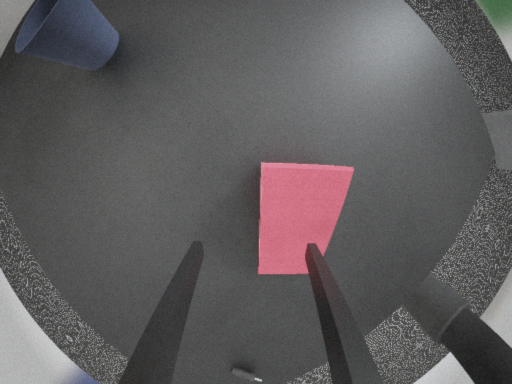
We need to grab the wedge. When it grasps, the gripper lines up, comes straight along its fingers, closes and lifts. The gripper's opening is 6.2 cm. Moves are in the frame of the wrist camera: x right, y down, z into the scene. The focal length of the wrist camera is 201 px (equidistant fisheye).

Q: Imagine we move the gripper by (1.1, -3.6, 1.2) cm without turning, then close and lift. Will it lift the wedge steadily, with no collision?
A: No.

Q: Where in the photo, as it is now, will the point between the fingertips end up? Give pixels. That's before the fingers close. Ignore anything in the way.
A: (271, 189)

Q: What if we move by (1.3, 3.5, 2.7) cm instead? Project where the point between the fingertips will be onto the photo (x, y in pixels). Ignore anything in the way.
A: (271, 282)

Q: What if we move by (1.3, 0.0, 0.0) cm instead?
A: (275, 249)

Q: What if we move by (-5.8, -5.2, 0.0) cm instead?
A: (161, 163)
